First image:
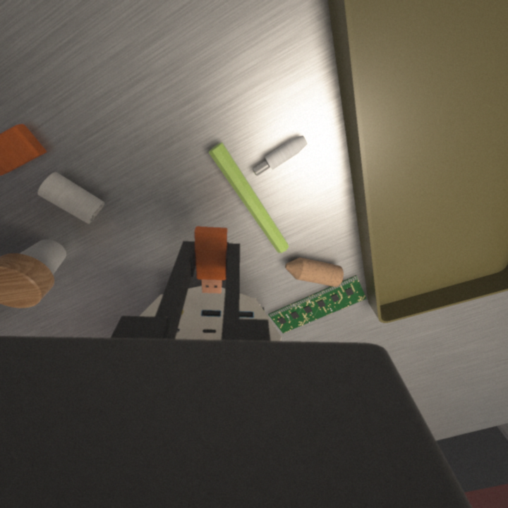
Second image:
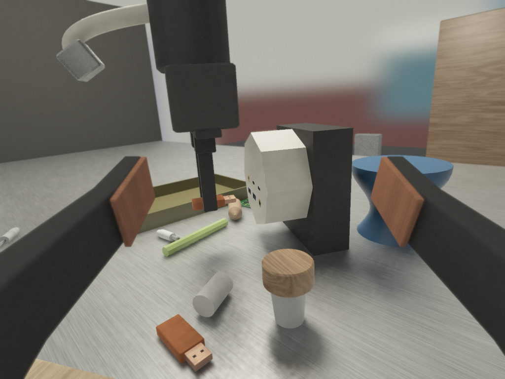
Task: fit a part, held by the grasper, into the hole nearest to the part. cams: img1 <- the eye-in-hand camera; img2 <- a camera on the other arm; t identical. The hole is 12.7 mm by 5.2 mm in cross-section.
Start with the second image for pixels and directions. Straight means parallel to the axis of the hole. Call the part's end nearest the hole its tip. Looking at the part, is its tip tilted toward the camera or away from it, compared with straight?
away

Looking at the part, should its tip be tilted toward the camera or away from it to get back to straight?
toward
